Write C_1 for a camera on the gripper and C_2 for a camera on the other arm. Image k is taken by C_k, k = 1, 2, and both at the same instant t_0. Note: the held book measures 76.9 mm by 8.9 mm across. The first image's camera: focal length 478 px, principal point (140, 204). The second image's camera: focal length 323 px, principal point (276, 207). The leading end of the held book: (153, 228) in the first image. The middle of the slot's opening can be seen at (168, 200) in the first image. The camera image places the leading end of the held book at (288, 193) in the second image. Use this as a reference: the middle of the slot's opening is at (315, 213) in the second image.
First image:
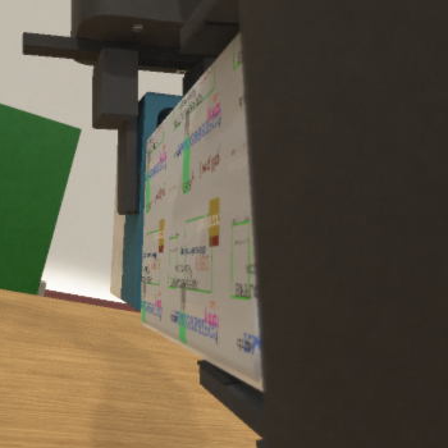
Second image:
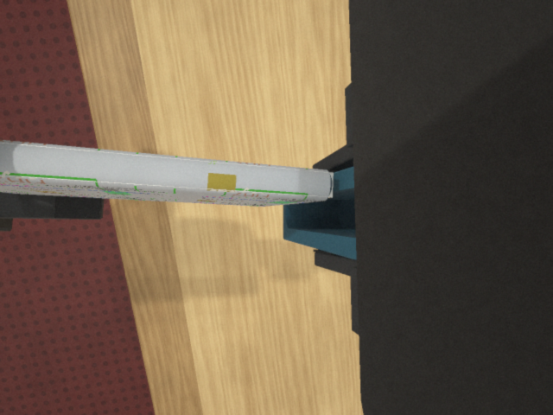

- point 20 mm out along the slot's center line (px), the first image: (184, 197)
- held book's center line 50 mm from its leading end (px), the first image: (191, 215)
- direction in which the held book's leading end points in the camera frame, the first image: [-0.21, 0.13, 0.97]
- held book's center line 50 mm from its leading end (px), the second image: (150, 184)
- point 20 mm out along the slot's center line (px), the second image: (259, 213)
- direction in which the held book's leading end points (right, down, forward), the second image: [0.96, 0.05, 0.29]
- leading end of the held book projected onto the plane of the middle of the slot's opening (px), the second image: (304, 193)
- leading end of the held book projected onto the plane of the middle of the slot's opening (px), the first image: (149, 228)
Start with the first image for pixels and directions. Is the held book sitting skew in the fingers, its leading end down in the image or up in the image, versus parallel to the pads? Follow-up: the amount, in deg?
down, 4°
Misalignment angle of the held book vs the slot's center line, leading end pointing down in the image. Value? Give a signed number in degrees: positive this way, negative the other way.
4
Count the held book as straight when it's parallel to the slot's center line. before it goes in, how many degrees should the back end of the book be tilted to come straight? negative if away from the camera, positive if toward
-2°
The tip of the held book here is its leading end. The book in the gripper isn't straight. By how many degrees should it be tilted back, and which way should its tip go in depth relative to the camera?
2°, tip toward the camera
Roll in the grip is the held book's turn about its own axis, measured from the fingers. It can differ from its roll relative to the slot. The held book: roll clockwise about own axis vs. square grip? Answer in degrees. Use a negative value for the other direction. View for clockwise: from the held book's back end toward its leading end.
6
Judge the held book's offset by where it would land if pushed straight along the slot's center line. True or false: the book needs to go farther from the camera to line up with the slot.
True
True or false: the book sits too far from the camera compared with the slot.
False
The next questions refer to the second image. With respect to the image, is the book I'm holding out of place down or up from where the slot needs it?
up
